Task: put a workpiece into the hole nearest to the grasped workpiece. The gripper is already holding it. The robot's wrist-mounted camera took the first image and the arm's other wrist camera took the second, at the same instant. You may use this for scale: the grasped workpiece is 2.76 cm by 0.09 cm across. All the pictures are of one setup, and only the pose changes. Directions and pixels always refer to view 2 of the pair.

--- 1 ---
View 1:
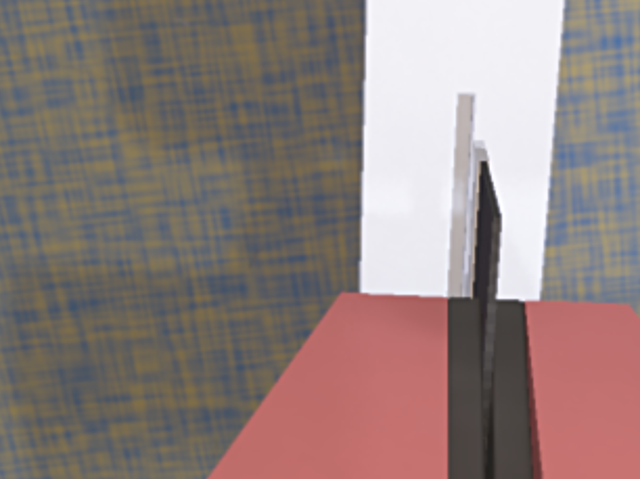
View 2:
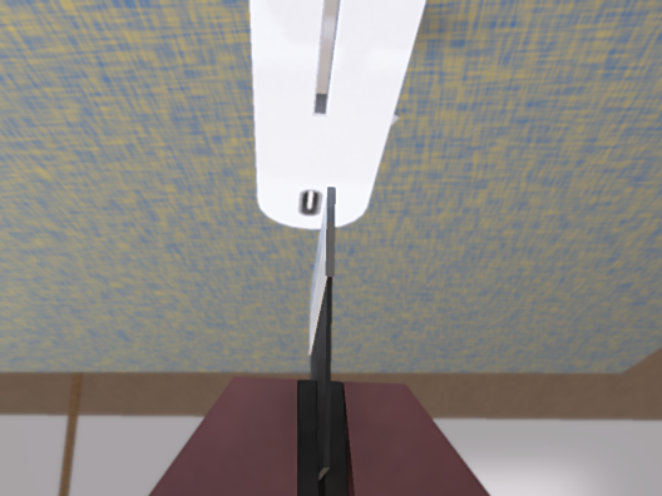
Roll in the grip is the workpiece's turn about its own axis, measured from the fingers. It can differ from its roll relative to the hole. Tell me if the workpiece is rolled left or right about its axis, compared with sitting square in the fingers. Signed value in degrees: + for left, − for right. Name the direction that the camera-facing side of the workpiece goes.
0
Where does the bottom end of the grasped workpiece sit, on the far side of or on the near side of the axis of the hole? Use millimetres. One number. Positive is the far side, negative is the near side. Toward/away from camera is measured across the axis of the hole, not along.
0.2
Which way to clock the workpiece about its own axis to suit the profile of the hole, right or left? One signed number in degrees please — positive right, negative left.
0
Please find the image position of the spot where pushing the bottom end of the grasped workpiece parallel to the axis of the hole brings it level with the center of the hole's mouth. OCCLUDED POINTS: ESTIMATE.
(326, 46)

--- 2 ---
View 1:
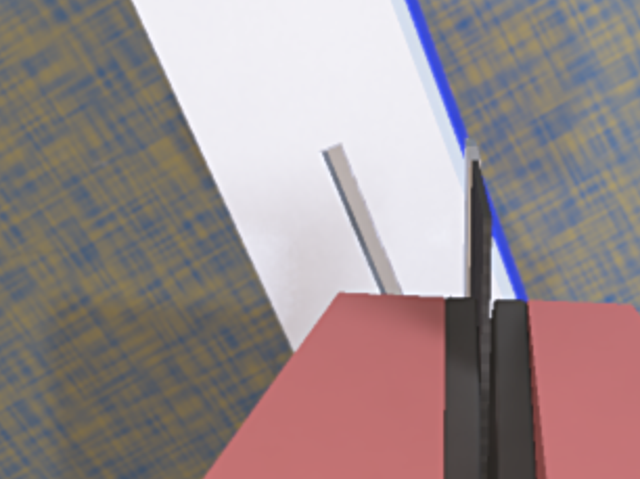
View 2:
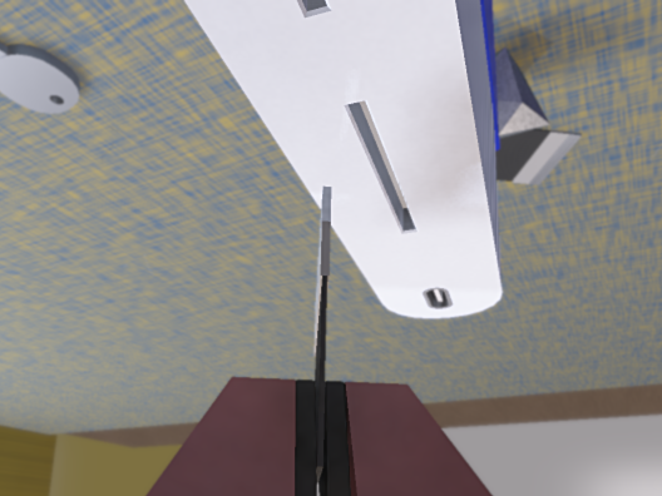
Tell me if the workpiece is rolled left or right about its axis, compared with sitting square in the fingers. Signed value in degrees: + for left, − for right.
2
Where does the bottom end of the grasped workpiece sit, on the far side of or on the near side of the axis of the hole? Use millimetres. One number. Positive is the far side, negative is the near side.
1.5
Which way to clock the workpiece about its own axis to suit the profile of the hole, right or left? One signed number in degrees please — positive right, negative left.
-21
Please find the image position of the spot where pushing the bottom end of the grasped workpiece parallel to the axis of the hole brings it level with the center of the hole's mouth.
(324, 186)

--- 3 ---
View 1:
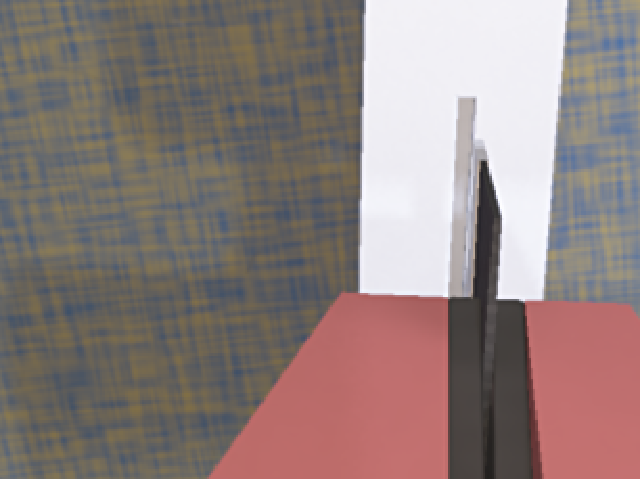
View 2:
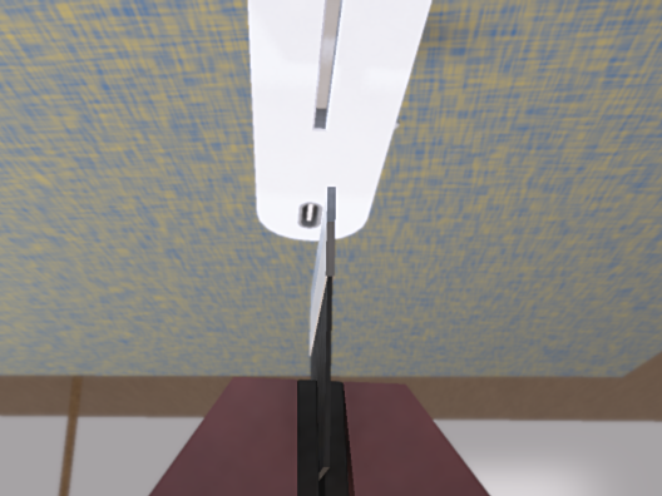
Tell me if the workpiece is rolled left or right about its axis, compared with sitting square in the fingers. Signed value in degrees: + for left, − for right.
0
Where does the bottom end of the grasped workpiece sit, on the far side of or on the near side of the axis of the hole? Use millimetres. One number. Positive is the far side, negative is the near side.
0.4
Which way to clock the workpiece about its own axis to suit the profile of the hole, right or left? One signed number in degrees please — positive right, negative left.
0
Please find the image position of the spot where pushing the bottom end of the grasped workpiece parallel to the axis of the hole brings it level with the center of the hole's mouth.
(325, 64)

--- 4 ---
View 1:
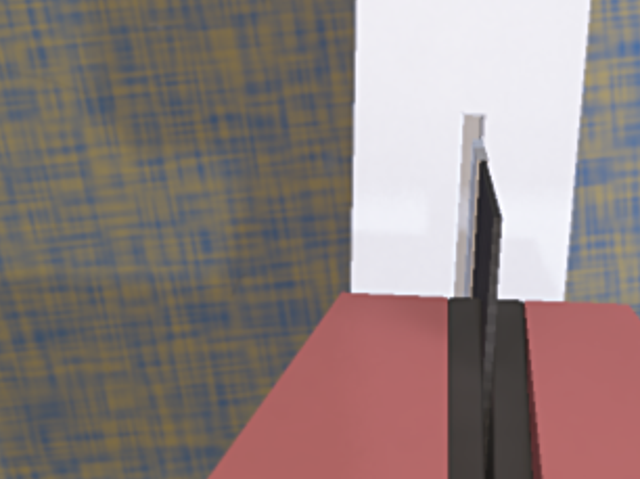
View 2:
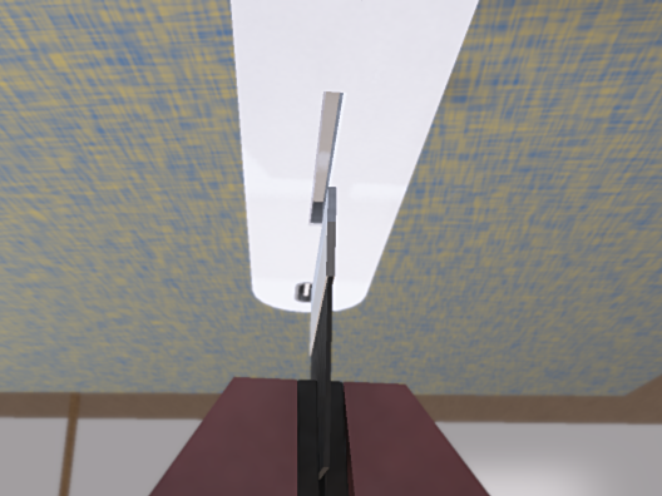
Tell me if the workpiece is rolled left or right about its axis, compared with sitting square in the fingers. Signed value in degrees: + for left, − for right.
0
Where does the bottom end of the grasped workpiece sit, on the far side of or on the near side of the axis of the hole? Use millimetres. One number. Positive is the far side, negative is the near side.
0.0
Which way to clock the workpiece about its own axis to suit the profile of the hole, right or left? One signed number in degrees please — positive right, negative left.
0
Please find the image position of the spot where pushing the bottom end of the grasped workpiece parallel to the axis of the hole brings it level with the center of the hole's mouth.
(324, 170)

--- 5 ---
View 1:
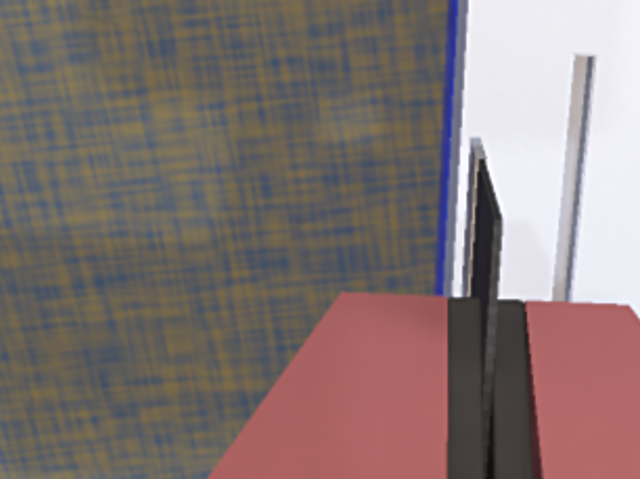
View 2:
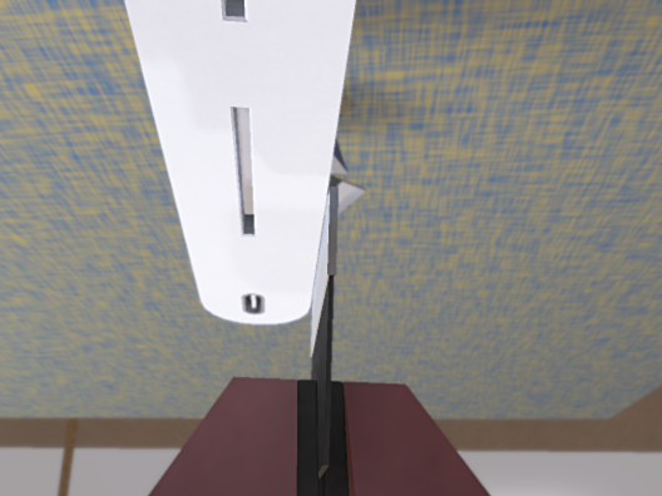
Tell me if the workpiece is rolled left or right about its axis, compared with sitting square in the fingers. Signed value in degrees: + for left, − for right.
0
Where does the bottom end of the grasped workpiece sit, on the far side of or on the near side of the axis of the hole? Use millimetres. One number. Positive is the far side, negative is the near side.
-5.4
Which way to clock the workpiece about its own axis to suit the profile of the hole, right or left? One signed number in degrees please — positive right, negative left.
0
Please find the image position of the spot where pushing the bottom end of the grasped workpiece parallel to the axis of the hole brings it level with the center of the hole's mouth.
(325, 163)

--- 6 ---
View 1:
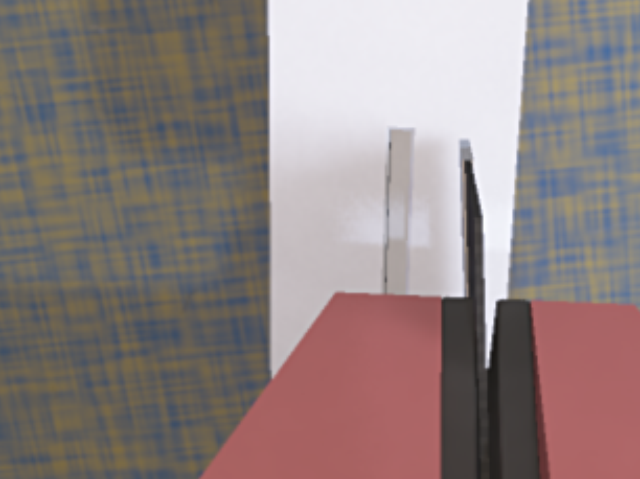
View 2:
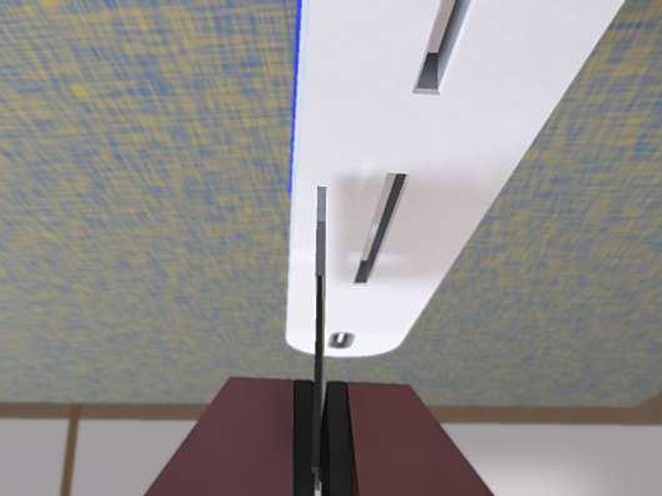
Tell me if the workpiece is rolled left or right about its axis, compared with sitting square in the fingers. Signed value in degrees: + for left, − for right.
5
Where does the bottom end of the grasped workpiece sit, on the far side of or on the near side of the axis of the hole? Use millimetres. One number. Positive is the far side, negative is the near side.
-0.5
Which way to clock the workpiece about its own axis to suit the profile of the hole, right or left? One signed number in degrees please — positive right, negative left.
5
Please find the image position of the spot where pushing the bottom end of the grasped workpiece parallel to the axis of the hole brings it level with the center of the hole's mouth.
(322, 237)
